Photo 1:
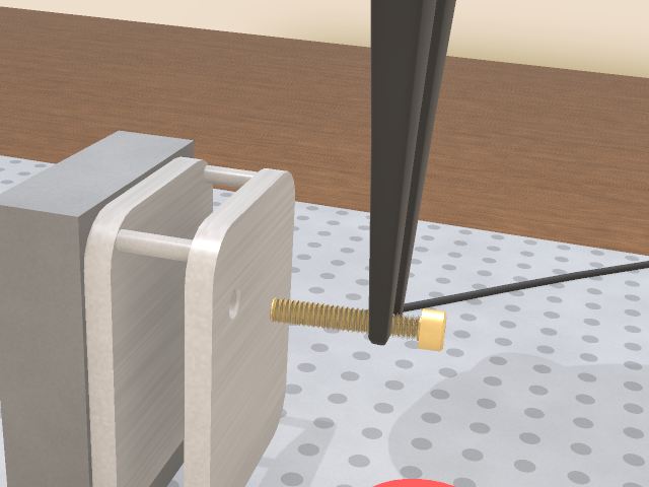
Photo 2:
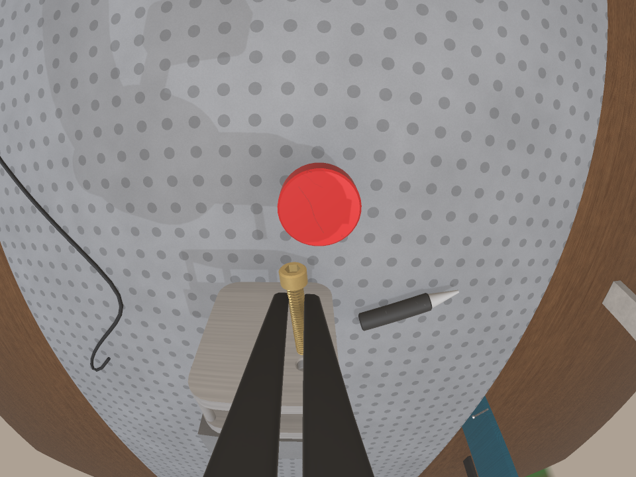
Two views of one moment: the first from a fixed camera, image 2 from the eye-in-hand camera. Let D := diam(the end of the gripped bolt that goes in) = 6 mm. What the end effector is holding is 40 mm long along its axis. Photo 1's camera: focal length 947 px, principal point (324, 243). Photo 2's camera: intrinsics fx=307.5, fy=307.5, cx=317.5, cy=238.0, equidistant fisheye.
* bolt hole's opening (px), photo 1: (234, 303)
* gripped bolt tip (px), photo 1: (272, 309)
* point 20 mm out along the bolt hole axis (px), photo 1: (316, 316)
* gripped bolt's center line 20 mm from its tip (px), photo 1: (356, 320)
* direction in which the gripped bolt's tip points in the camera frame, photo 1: [-0.98, -0.11, 0.15]
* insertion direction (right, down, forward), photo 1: [-0.97, -0.15, 0.21]
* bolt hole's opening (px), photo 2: (303, 364)
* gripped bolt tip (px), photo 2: (303, 350)
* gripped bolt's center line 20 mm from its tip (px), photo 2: (298, 314)
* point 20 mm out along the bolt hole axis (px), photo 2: (302, 332)
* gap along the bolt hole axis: 9.5 mm
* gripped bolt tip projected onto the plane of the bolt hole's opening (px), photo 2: (304, 364)
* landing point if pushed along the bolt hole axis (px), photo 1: (234, 303)
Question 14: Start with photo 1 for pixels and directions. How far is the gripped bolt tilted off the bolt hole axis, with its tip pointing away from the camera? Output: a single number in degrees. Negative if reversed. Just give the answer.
-4
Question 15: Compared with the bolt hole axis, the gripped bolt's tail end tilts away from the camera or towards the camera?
away
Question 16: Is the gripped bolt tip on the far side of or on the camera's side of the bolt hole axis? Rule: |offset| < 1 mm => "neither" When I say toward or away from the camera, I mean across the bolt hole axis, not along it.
neither
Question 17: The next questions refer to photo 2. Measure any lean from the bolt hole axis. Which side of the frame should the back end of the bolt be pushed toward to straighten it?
Right
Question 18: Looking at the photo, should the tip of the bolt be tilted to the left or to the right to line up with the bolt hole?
To the left.
